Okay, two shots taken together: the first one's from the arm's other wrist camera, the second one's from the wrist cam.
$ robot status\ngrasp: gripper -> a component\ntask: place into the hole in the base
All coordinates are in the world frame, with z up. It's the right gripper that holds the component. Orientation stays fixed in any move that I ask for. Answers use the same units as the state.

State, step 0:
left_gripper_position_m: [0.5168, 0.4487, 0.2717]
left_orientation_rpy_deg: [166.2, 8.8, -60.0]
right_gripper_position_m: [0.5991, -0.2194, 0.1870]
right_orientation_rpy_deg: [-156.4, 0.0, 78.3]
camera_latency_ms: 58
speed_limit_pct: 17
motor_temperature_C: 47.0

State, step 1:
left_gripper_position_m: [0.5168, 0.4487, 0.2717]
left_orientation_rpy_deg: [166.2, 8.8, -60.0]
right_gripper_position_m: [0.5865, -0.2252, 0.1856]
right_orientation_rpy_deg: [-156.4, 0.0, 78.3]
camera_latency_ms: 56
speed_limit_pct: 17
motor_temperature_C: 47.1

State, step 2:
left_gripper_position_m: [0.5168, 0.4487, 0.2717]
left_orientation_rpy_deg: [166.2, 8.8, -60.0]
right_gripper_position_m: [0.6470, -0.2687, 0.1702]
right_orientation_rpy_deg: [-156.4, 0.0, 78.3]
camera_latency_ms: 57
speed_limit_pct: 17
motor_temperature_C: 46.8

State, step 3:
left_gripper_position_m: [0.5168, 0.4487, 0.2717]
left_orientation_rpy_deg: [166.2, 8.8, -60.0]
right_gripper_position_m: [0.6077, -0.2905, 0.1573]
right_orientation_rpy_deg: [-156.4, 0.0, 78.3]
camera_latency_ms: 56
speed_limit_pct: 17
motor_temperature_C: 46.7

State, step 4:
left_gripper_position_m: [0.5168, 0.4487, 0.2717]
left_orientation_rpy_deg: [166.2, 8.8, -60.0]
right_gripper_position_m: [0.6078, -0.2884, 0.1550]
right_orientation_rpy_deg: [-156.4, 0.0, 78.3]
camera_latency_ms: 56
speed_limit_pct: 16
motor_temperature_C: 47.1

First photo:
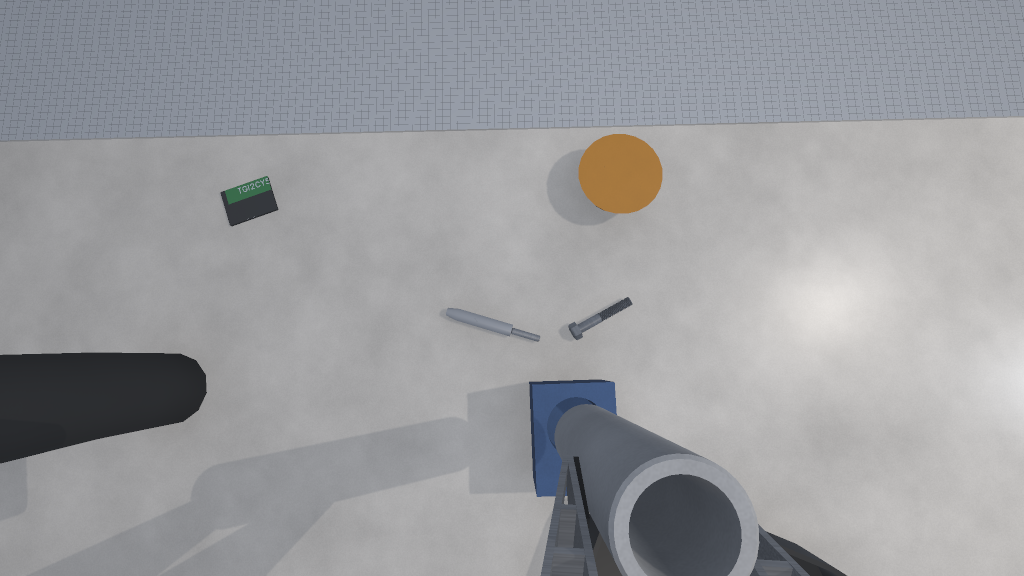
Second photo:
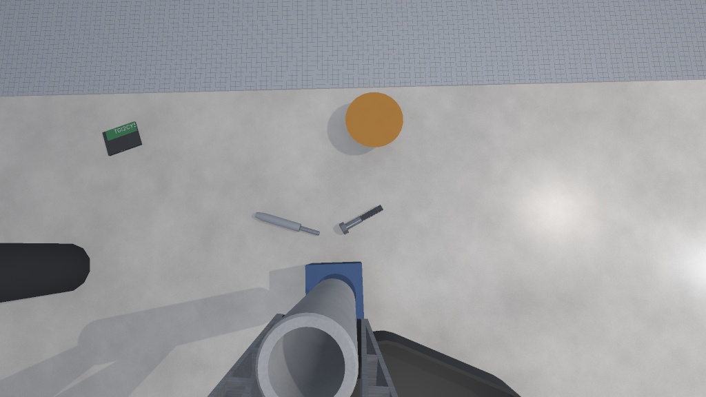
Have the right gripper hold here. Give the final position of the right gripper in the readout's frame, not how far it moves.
[0.6078, -0.2884, 0.1550]
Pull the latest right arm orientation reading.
[-156.4, 0.0, 78.3]
